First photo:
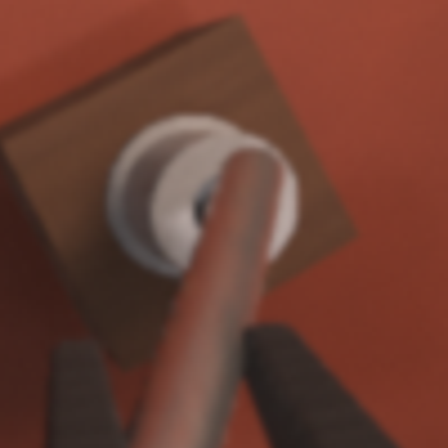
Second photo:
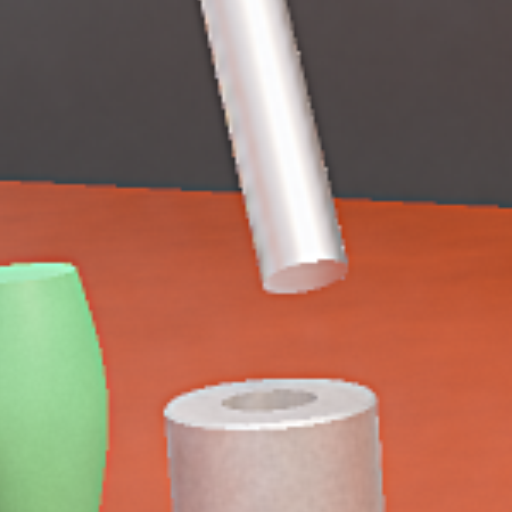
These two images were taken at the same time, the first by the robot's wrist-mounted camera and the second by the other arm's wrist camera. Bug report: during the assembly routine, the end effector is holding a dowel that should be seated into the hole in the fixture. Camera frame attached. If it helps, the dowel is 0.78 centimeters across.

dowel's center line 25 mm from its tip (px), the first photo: [224, 277]
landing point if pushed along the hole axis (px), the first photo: [226, 171]
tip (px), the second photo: [305, 276]
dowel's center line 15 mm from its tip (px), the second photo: [272, 129]
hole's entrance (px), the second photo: [268, 400]
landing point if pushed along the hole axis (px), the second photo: [314, 402]
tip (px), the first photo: [251, 176]
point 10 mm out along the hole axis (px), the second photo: [261, 294]
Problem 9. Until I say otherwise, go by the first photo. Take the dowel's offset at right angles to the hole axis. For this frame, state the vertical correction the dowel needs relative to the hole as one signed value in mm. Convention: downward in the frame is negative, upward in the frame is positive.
-4.5 mm
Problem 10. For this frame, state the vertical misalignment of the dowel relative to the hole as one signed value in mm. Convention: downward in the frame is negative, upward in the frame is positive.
+4.5 mm
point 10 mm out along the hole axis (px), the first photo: [247, 213]
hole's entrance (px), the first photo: [225, 207]
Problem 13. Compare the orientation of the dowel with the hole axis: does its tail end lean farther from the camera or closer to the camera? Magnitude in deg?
15 deg closer
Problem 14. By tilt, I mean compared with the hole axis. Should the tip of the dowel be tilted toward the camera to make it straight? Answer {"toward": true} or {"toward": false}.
{"toward": true}
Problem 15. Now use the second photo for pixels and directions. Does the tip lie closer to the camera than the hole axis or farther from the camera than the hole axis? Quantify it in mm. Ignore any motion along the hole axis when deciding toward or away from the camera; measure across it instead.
2.3 mm closer
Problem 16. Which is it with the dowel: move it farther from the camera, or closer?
Move it farther from the camera, 2.3 mm.
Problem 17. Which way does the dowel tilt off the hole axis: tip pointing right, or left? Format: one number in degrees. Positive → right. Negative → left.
8
